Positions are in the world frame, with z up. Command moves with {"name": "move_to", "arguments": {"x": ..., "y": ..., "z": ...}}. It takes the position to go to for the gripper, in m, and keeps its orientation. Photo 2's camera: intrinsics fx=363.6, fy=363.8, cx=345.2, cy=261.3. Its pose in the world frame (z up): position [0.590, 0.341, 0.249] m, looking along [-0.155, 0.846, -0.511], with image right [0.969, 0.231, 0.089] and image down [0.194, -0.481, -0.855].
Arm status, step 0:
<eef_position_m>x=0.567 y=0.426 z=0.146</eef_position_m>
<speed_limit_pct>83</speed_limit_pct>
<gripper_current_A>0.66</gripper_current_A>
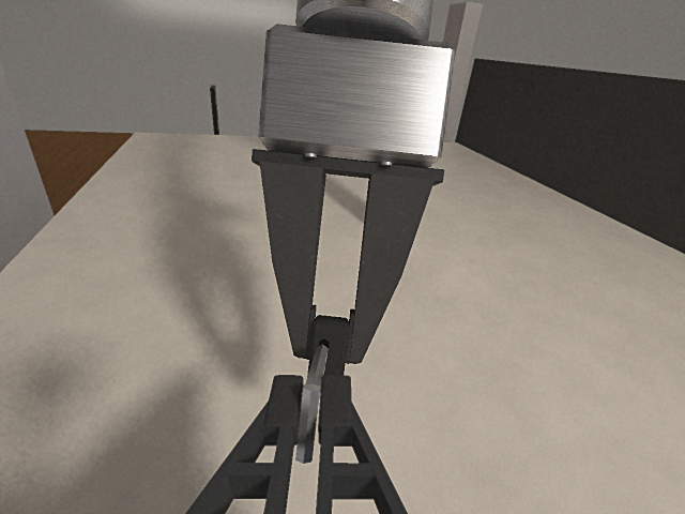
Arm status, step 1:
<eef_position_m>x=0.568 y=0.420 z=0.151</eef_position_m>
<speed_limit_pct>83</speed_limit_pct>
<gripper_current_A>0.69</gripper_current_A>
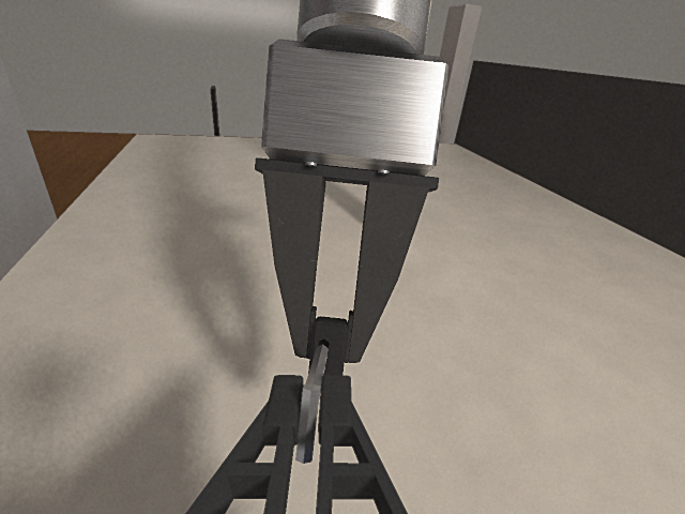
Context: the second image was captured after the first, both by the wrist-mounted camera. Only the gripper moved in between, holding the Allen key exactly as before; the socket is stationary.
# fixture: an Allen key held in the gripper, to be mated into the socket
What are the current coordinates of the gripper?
x=0.568 y=0.420 z=0.151
